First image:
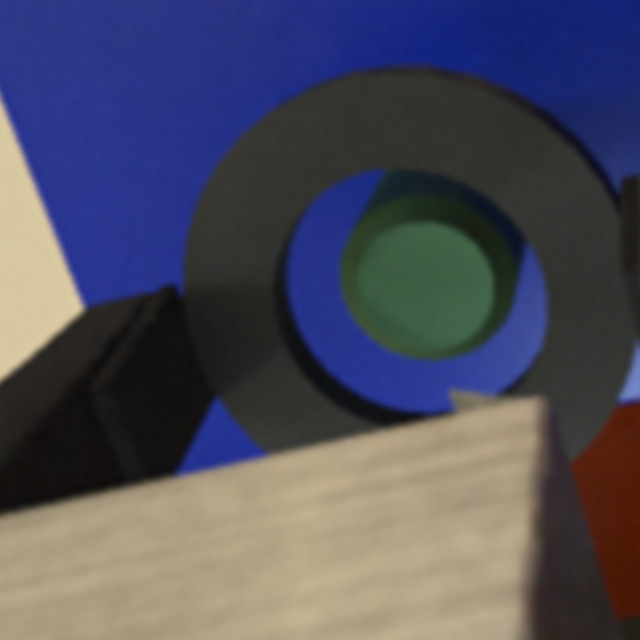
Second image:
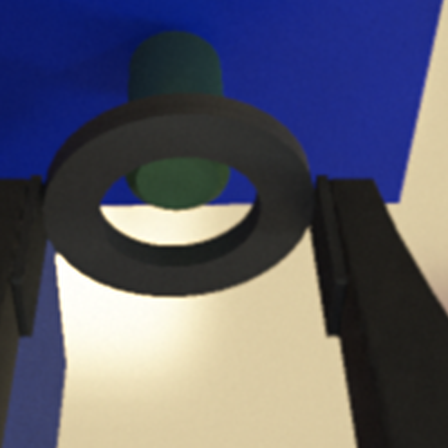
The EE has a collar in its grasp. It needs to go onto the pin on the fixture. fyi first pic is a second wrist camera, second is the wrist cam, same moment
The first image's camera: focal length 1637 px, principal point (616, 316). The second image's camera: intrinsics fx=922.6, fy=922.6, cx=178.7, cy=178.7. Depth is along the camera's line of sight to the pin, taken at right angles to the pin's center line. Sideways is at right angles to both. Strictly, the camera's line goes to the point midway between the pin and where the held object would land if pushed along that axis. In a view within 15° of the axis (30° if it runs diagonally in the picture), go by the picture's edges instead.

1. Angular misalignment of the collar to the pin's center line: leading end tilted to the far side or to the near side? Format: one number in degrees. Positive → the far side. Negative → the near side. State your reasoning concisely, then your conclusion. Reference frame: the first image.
If it were straight, the collar would be seen about 22° from end-on
It's seen about 21° from end-on
Its tail end leans 22 - 21 = 1° to the near side, so its leading end points to the far side
Final answer: 1

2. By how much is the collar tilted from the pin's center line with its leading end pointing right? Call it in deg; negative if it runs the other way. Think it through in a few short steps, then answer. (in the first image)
Leading end at (419, 287)
10 mm back along its center line: (396, 321)
If it were straight, that would be at (404, 328)
The difference has a component of 9.8 px left
At about 11.62 px/mm, that's 9.8 / 11.62 = 0.8 mm
Its tail end leans asin(0.8 / 10) = 5° that way, so its leading end points right
Final answer: 5
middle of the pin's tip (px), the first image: (425, 287)
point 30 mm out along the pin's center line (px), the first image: (373, 426)
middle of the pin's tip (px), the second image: (177, 181)
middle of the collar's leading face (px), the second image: (177, 193)
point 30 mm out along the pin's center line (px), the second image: (181, 330)
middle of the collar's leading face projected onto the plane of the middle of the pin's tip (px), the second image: (177, 184)
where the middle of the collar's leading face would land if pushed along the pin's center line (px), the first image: (422, 279)

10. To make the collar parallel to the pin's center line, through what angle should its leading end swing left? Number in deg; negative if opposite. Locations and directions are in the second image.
-3

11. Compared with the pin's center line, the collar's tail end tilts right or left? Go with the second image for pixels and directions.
right
